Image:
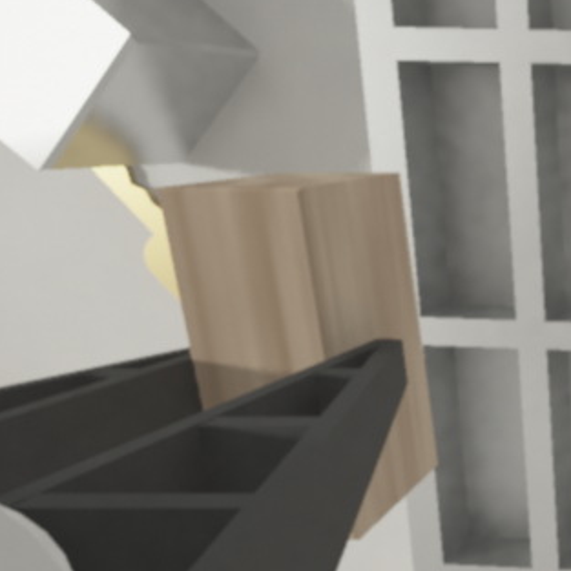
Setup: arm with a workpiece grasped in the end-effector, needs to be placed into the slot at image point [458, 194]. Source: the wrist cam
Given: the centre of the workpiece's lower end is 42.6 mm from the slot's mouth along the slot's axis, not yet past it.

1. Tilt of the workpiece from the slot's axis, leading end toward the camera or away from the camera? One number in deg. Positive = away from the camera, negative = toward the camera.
2

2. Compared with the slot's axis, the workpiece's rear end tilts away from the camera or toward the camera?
toward

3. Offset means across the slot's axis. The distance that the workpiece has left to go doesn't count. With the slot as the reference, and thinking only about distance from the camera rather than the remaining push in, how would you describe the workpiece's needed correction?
Closer to the camera

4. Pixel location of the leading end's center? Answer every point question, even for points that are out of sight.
[365, 325]

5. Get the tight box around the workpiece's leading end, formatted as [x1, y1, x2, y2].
[287, 175, 435, 461]

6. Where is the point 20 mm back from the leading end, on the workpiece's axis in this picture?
[301, 355]

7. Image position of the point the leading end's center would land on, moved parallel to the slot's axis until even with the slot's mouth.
[466, 284]
